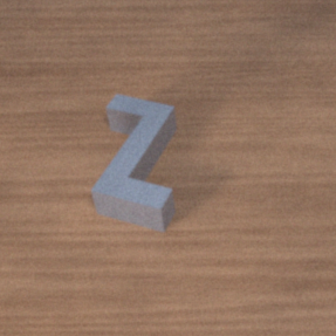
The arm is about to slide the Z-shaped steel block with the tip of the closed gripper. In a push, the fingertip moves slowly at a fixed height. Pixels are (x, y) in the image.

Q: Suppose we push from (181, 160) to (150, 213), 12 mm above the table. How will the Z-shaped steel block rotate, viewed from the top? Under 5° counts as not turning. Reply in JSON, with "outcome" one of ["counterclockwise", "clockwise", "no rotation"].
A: {"outcome": "clockwise"}

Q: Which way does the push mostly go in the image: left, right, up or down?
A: down
